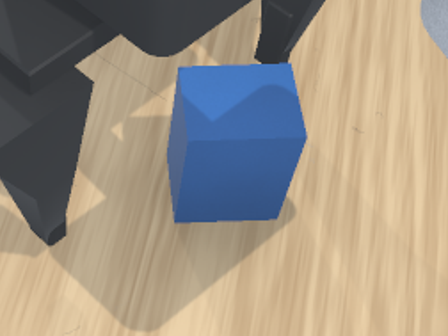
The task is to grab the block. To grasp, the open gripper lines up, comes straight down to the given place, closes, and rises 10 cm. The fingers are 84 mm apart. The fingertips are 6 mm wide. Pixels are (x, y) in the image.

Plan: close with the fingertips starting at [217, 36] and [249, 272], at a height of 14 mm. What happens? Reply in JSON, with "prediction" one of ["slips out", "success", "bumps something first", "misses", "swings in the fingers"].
{"prediction": "success"}
